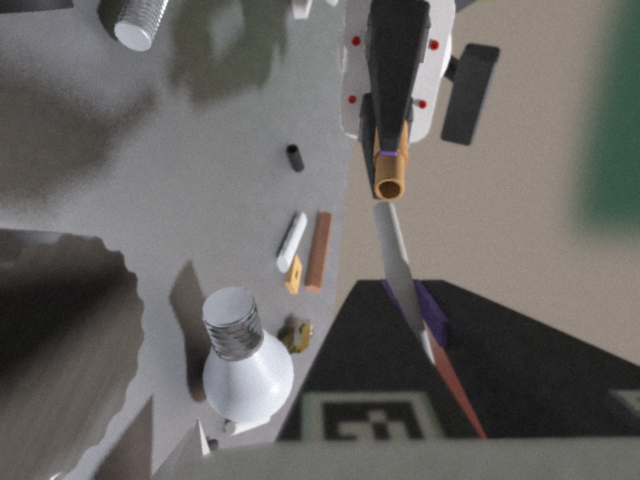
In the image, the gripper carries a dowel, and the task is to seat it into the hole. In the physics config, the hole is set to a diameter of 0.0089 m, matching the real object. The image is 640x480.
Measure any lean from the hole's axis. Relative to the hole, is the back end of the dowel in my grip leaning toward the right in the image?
Yes
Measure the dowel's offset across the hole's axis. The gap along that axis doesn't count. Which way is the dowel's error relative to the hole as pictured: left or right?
Left
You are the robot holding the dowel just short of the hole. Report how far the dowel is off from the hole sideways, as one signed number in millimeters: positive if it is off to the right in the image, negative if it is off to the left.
-2 mm
